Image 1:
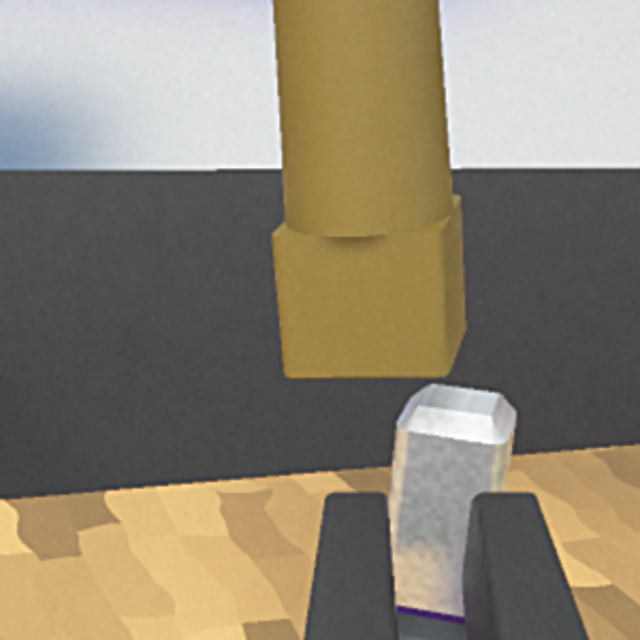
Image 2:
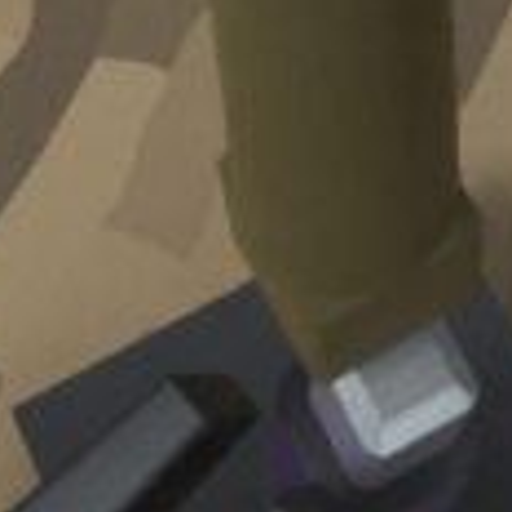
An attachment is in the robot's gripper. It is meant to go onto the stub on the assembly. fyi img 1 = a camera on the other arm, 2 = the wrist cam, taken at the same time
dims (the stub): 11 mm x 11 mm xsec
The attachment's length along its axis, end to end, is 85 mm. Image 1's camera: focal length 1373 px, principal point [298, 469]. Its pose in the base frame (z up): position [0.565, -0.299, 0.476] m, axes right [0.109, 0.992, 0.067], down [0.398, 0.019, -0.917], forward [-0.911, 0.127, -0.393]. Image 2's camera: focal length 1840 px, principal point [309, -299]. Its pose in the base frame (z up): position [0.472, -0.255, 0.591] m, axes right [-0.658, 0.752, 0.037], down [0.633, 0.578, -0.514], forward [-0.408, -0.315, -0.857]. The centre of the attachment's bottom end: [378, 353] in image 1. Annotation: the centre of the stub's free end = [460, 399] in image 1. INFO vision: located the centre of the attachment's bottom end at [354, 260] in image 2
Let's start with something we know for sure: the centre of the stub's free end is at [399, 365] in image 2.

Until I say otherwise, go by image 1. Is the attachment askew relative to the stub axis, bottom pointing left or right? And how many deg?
right, 9°
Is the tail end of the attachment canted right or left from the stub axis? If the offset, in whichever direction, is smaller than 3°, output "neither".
left
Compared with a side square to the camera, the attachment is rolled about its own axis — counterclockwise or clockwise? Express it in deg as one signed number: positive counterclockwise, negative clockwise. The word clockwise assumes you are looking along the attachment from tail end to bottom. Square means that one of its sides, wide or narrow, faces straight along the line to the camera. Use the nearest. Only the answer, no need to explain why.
-11
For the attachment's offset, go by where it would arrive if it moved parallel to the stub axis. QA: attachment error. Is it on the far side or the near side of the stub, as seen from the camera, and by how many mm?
Far side, 1.4 mm
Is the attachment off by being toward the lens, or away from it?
Away from the lens, 1.4 mm.
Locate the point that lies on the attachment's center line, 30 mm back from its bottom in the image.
[358, 43]
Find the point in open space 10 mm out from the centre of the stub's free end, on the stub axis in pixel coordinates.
[471, 303]
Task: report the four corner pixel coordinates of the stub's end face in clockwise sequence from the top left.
[429, 382], [501, 393], [492, 417], [417, 406]
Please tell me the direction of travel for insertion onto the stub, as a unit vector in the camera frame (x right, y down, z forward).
[-0.07, 0.92, 0.39]
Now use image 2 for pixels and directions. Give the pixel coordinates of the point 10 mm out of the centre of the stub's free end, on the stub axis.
[409, 338]
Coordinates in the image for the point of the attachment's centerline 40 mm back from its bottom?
[335, 36]
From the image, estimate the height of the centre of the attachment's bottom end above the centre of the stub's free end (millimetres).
3.5 mm
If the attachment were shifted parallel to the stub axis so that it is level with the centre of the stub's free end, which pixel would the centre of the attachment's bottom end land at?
[352, 270]
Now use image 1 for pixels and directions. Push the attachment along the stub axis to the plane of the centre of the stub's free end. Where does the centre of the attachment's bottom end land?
[375, 386]
